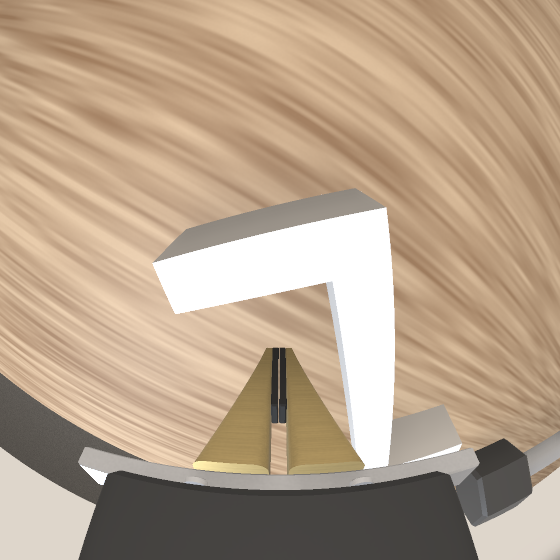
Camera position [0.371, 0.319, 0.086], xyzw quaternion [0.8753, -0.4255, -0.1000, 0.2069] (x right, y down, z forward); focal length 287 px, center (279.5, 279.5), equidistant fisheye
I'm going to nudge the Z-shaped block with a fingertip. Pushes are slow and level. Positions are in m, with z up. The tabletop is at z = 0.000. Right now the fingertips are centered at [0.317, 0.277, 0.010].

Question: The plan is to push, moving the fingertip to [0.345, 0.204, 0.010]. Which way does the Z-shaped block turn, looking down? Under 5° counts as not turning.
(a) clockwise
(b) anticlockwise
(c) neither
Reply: a
